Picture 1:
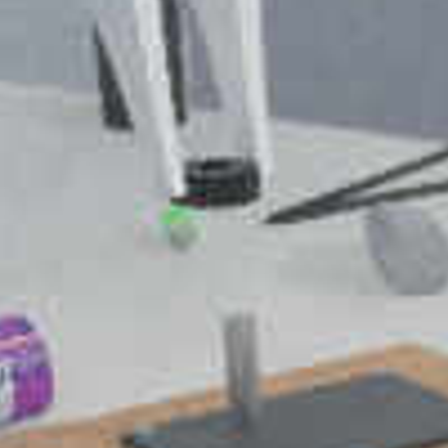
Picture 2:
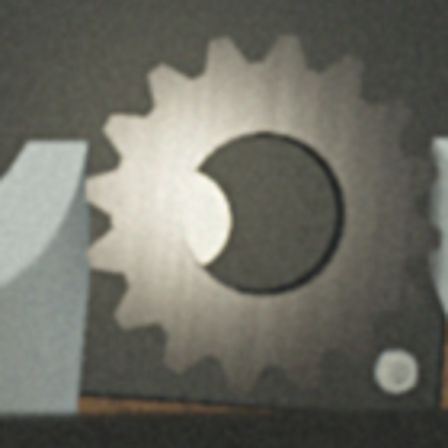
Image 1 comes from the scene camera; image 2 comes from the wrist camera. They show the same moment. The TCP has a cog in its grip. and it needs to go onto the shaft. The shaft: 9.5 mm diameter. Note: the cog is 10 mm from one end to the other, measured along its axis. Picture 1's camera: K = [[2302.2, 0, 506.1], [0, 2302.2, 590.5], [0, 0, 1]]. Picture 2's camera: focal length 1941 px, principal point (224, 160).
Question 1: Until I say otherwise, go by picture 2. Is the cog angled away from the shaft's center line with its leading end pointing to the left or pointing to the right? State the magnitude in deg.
Right, 1°
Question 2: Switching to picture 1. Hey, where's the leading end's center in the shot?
(214, 199)
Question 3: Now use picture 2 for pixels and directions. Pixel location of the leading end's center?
(258, 212)
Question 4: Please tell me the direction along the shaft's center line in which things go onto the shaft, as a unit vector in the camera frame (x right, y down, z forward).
[-0.03, 0.01, 1.00]
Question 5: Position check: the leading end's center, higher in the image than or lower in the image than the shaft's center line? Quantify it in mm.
Higher, 1.5 mm
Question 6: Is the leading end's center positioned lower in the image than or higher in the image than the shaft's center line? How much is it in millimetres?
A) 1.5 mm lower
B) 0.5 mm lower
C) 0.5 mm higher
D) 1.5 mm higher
D
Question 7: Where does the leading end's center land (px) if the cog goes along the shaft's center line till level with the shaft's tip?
(241, 204)
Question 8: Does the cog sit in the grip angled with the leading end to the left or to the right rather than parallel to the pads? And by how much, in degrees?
Right, 1°
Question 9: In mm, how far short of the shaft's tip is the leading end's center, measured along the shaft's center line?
35.7 mm
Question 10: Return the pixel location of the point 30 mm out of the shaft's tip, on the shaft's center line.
(180, 229)
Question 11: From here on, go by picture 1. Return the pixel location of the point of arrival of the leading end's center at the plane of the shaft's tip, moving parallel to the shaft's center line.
(224, 321)
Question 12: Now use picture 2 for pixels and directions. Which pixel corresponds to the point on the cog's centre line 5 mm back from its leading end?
(261, 213)
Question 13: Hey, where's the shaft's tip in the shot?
(178, 220)
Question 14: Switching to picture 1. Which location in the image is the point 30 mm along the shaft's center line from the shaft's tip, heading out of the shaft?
(230, 214)
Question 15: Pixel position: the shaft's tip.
(238, 316)
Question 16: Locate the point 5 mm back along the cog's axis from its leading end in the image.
(213, 181)
